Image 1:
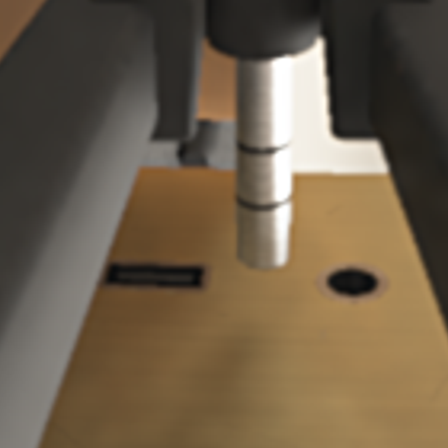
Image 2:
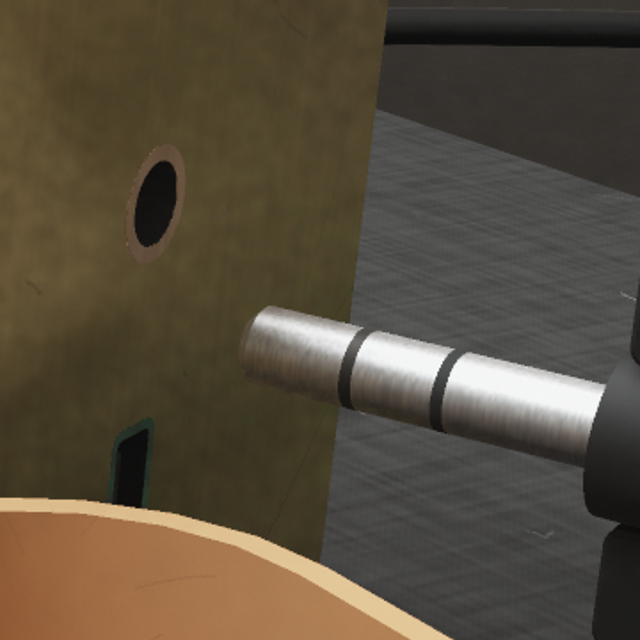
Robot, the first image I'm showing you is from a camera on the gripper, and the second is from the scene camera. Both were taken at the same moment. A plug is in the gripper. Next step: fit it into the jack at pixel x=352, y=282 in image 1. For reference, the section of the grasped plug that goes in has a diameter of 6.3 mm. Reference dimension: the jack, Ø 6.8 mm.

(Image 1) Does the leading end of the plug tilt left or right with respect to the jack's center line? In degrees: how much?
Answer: 0°

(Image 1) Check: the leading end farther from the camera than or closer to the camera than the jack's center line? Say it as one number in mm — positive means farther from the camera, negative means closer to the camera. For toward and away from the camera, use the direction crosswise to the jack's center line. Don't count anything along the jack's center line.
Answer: -5
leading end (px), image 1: [262, 260]
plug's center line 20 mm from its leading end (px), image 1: [262, 116]
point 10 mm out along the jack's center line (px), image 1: [354, 215]
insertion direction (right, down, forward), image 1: [0.00, 0.92, 0.38]
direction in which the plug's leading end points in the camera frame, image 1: [0.00, 0.92, 0.38]
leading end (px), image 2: [251, 342]
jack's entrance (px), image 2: [155, 203]
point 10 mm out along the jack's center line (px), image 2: [272, 229]
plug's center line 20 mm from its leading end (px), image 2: [490, 401]
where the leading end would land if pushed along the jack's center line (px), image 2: [176, 324]
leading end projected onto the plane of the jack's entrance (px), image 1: [262, 305]
